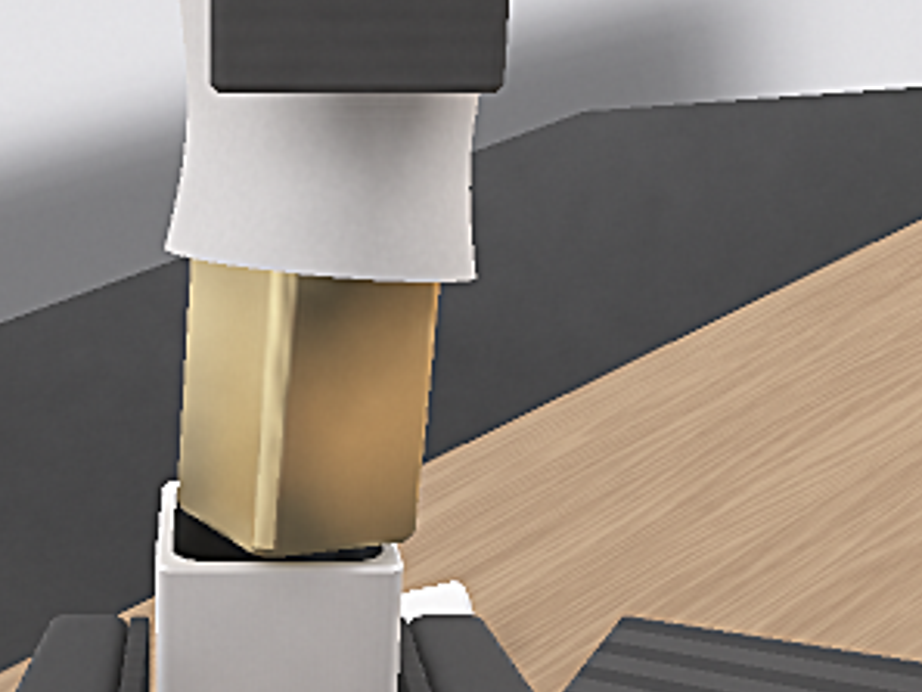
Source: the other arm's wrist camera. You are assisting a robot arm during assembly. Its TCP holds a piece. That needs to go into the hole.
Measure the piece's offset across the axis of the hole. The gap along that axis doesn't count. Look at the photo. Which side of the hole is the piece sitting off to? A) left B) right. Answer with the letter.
B

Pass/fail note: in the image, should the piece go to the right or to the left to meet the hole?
To the left

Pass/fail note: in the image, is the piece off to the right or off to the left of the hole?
Off to the right

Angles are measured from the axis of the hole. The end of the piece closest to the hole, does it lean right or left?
It leans left.

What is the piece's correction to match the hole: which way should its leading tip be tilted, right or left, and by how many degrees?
Right, 3 degrees

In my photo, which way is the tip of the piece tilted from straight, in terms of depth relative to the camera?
Toward the camera

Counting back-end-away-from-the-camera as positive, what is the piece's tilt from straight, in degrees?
6 degrees

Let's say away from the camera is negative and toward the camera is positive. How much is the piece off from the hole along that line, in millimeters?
+4.5 mm

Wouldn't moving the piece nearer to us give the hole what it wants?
No

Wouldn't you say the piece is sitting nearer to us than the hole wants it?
Yes
